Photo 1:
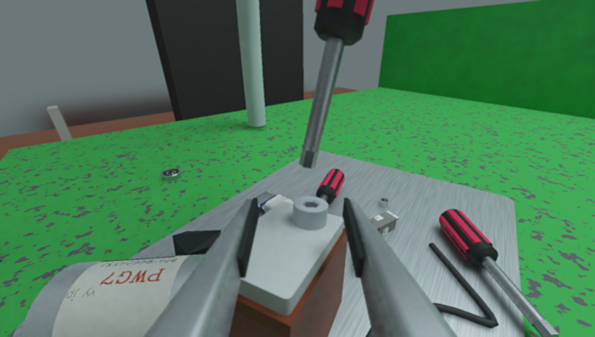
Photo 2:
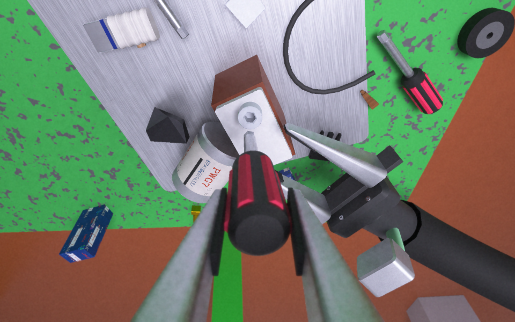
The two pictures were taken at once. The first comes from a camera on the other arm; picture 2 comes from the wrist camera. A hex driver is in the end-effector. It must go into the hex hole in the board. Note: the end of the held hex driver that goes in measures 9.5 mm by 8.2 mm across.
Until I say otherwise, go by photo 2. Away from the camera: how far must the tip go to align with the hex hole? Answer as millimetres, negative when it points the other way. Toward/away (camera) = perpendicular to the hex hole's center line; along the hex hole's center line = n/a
-5.5
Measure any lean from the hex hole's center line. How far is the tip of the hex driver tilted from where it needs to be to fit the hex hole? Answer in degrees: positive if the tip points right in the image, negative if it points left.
-3°
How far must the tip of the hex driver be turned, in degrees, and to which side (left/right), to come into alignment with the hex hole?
3 degrees, right
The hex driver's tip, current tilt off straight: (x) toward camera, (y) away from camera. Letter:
y
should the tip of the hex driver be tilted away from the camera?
no
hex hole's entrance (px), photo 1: (310, 203)
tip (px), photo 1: (306, 166)
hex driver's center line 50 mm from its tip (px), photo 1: (328, 73)
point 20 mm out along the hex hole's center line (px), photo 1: (313, 172)
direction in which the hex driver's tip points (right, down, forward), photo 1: [-0.21, 0.94, 0.27]
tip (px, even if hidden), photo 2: (249, 135)
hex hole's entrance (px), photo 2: (250, 118)
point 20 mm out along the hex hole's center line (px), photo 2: (249, 127)
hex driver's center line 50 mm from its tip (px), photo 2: (251, 158)
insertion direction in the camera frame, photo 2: [0.00, -0.51, 0.86]
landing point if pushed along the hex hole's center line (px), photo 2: (250, 124)
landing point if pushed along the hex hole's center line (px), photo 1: (303, 205)
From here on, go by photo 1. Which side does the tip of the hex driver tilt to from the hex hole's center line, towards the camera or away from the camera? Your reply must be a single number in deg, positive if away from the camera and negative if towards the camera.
-3
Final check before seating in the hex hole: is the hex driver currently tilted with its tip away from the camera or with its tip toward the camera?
It is tilted with its tip 3° toward the camera.
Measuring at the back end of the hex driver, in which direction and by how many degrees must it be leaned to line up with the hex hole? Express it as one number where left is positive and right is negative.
+9°
